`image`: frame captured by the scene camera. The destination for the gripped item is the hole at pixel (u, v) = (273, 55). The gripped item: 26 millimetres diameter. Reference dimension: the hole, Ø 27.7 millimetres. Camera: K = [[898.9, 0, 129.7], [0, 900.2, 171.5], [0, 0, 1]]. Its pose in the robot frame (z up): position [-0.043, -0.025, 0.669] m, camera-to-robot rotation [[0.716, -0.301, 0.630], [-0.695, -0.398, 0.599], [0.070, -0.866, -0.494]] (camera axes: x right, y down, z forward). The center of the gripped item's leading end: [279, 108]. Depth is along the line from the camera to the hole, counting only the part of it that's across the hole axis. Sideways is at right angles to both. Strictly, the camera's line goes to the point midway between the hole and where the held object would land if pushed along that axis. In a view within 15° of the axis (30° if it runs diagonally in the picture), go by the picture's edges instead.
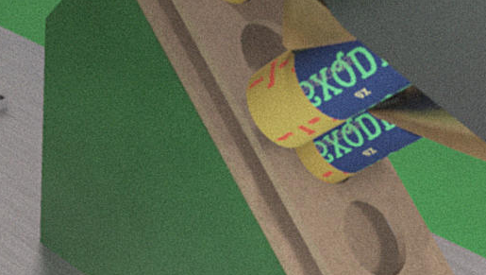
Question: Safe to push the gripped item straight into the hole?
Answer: Not yet. Shift the gripped item 14.7 mm toward the top of the picture and 29.6 mm further from the camera. Then slide it straight in.
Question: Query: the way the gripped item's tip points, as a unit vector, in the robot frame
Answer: [-0.01, 0.69, -0.72]
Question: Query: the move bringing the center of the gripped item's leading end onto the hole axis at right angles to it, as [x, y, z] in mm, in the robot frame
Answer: [26.9, 14.2, 12.9]
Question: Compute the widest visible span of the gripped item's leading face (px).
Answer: 86 px
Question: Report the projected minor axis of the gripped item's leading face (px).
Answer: 56 px
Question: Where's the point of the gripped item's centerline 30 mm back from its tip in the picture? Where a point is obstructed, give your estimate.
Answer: [351, 63]
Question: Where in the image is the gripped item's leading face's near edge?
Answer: [255, 125]
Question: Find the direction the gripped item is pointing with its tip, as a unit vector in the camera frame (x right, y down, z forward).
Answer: [-0.54, 0.35, 0.77]
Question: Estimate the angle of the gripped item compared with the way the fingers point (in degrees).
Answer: 19.0°
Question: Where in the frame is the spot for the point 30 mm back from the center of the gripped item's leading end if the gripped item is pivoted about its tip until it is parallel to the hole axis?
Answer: [349, 61]
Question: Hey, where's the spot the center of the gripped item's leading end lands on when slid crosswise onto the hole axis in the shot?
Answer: [301, 35]
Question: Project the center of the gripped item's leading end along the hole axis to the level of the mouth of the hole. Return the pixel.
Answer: [250, 127]
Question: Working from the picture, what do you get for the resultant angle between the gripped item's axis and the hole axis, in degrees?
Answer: 1.6°
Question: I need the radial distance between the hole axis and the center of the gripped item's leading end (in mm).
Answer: 33.0 mm
